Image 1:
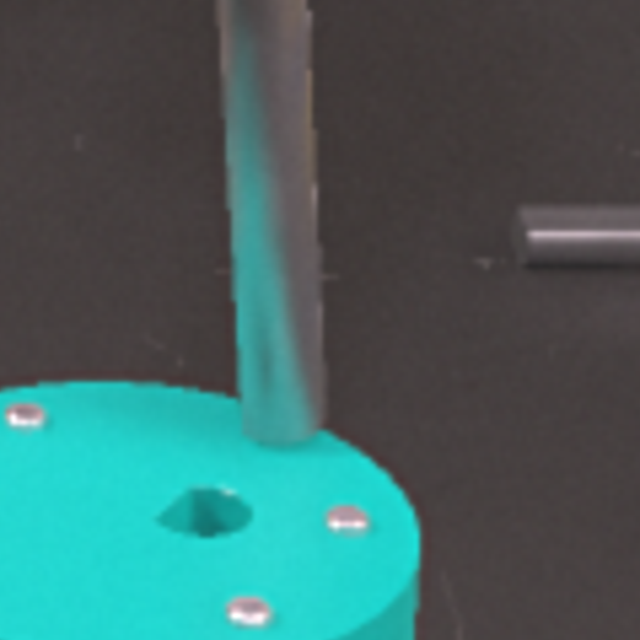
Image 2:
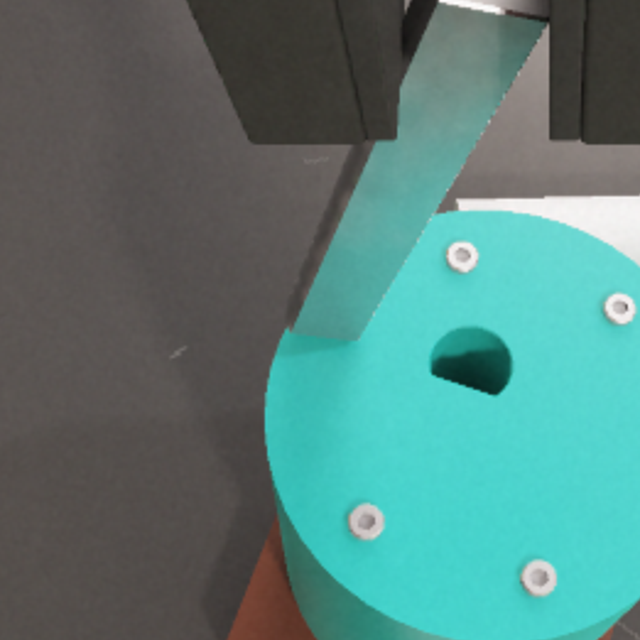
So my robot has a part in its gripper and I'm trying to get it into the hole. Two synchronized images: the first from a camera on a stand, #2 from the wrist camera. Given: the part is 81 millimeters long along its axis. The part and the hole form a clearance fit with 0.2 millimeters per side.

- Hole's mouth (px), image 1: [199, 509]
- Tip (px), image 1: [277, 416]
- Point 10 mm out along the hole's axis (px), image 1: [203, 429]
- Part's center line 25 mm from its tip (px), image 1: [268, 236]
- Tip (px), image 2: [325, 316]
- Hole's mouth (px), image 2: [471, 364]
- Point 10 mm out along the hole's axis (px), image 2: [478, 336]
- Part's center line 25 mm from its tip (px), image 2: [360, 246]
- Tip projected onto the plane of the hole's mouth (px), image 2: [325, 322]
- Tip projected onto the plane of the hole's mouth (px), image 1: [276, 432]

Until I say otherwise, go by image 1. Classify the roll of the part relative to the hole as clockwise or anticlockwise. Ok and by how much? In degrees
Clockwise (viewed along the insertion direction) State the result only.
Anticlockwise, 16.3 degrees

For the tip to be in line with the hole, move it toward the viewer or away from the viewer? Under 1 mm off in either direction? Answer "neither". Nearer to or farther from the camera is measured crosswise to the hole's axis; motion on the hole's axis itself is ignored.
Toward

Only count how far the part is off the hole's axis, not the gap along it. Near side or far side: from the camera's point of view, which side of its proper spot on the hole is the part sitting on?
Far side

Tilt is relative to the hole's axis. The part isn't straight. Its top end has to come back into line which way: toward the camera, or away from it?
away

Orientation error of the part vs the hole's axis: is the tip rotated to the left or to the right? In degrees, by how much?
Right, 4.7 degrees

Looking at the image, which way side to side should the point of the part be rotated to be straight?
Left

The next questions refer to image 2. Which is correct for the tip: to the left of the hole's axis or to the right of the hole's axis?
Left
